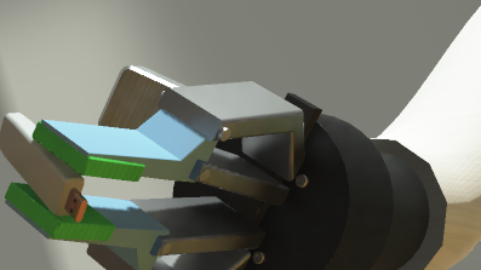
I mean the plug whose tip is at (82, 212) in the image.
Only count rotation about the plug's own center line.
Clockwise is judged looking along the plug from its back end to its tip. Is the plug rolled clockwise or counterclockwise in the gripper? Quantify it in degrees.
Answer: clockwise, 15°
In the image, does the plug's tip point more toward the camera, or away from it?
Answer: toward
